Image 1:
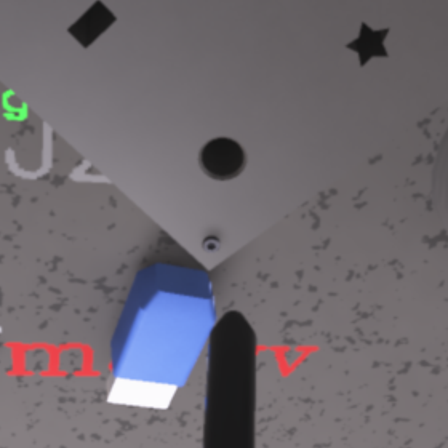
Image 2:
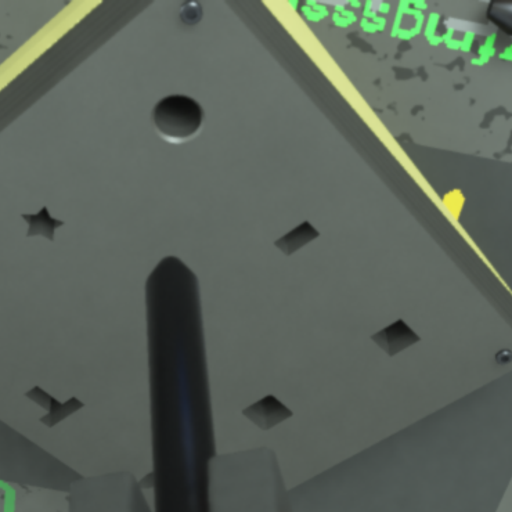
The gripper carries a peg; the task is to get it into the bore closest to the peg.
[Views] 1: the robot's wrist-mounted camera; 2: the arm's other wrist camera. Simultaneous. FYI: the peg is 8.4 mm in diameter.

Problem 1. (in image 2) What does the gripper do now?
Swing the peg's rear end 3.1° to the left, pivoting on its tip. Shift the peg 1 mm to the right and 3 mm away from the viewer. Then push it straight in.
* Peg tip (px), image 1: (233, 318)
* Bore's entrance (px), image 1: (222, 158)
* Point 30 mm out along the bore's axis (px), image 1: (226, 246)
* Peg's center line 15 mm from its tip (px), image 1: (231, 378)
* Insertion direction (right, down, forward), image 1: [-0.04, -0.76, 0.65]
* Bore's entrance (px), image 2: (177, 119)
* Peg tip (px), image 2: (170, 266)
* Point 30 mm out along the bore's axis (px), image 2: (177, 214)
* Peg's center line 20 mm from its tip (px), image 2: (176, 352)
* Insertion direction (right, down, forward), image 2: [-0.02, -0.72, 0.69]
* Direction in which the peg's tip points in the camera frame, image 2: [-0.08, -0.71, 0.70]
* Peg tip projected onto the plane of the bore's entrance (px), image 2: (173, 106)
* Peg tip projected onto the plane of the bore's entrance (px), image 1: (226, 170)
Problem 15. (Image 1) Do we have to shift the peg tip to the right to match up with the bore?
No
